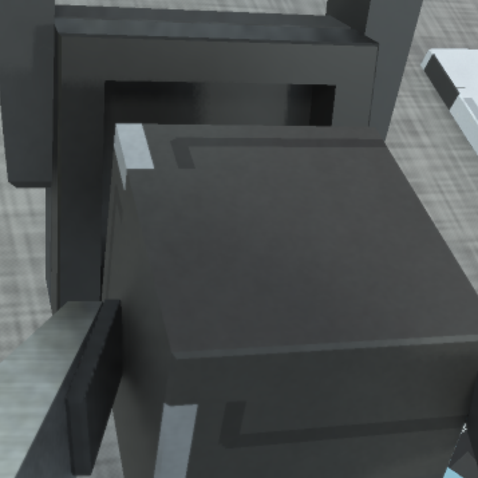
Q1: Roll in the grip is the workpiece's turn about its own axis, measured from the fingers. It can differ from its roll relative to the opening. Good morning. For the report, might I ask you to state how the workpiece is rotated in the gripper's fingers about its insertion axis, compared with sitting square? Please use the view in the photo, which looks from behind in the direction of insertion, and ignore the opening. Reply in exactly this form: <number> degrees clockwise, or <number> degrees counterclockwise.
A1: 9.8 degrees clockwise

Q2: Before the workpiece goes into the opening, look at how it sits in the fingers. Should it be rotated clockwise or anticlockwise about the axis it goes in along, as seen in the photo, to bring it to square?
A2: It should be rotated anticlockwise.

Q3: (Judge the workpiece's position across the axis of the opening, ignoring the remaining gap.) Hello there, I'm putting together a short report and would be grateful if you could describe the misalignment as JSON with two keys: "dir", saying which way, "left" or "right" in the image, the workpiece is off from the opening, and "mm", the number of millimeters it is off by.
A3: {"dir": "left", "mm": 2.7}

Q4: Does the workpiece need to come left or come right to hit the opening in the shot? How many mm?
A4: Right, 2.7 mm

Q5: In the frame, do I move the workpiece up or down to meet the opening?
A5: down

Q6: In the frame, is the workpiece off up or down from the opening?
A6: up

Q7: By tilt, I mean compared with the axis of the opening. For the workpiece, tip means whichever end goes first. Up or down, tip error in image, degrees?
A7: Up 15.2°

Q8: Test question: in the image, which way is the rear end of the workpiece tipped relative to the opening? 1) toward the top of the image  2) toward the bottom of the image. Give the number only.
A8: 2
